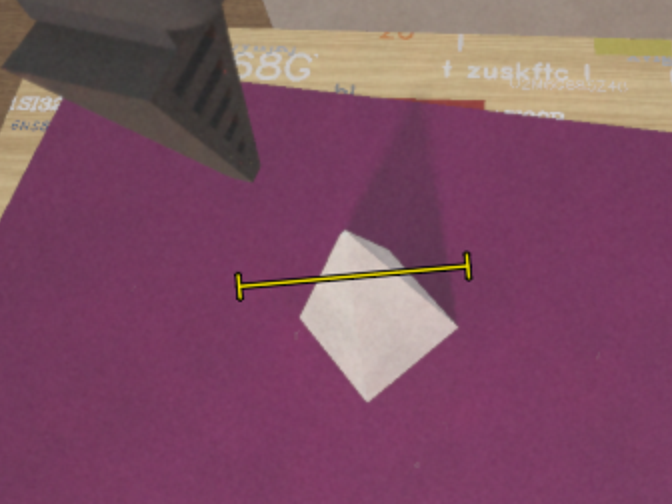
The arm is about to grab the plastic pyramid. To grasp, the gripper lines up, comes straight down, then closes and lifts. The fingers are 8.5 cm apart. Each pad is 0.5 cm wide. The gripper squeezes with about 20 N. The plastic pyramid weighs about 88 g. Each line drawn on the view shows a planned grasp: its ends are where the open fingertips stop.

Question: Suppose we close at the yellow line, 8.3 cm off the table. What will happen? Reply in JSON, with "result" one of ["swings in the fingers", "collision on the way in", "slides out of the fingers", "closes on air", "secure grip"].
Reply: {"result": "closes on air"}
